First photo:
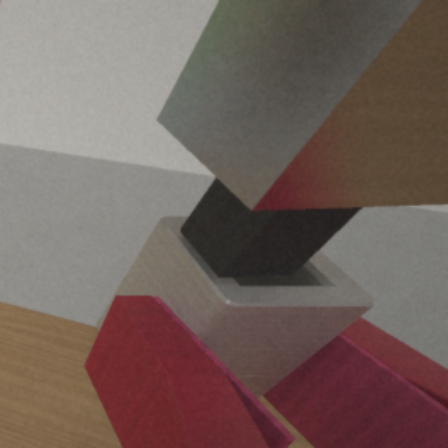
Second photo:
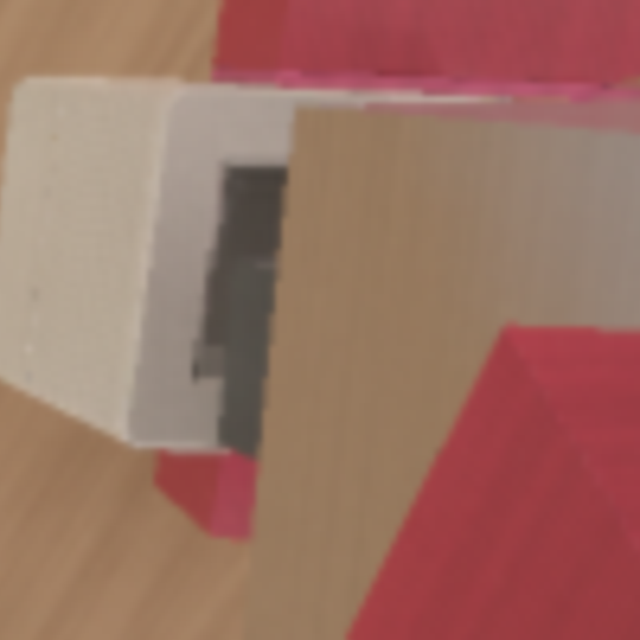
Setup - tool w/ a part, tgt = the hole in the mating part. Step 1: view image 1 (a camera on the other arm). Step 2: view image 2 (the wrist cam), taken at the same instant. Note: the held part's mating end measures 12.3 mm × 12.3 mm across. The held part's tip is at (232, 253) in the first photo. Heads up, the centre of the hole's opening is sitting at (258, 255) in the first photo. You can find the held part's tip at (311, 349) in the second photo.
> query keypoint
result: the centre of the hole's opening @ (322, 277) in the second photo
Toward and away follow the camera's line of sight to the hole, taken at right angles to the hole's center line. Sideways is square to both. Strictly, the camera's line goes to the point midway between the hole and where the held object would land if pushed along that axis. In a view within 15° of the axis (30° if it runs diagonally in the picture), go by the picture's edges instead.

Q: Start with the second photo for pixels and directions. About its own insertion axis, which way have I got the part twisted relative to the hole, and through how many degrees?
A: Counterclockwise, through 3 degrees.
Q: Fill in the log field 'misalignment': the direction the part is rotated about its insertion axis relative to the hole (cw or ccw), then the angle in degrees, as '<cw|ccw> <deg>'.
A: ccw 3
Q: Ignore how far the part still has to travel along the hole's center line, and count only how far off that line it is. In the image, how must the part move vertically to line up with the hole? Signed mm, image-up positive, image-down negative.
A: +4.6 mm
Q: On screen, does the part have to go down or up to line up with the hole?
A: Up
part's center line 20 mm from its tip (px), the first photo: (329, 137)
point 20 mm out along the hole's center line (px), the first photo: (359, 139)
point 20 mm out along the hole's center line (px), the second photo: (495, 320)
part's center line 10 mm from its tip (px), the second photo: (395, 374)
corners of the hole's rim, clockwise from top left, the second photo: (232, 165), (445, 174), (410, 387), (201, 378)
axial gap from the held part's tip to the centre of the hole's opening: 0.4 mm
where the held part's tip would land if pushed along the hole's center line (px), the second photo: (309, 348)
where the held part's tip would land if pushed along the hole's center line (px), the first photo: (230, 254)
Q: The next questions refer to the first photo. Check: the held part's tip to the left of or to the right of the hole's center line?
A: left
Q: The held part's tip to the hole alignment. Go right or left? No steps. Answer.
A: right
